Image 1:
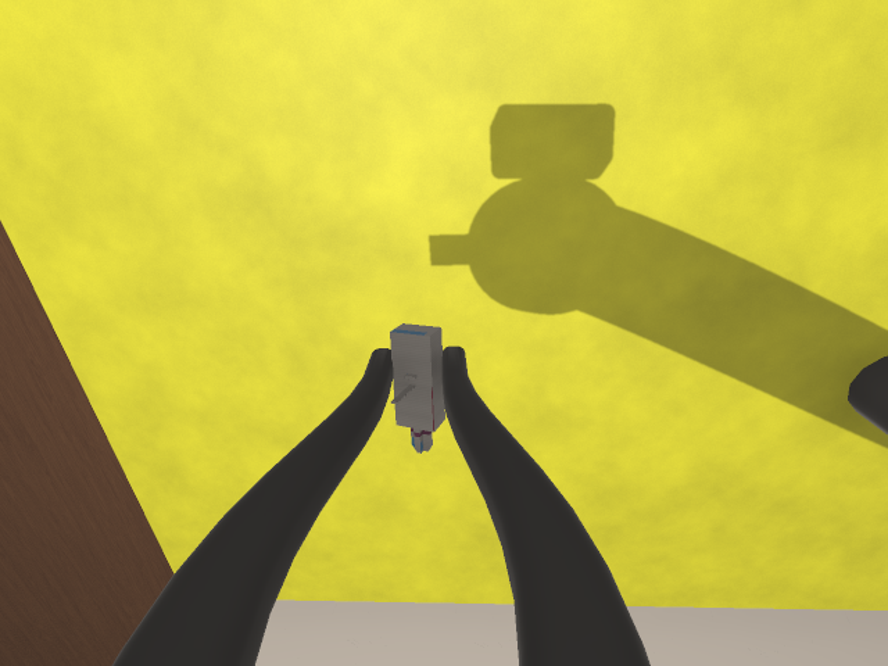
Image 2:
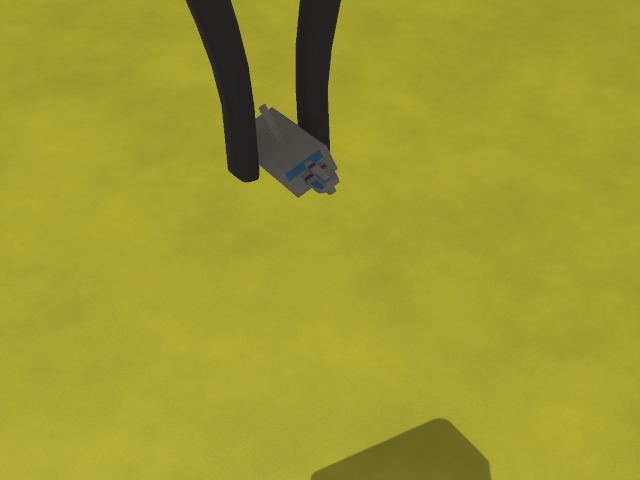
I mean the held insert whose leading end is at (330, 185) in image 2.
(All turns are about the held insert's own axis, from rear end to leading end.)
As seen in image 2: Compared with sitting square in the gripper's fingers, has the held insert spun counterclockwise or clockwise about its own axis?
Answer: Counterclockwise

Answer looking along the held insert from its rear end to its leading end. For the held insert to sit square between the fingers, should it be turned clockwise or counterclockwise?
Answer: Counterclockwise
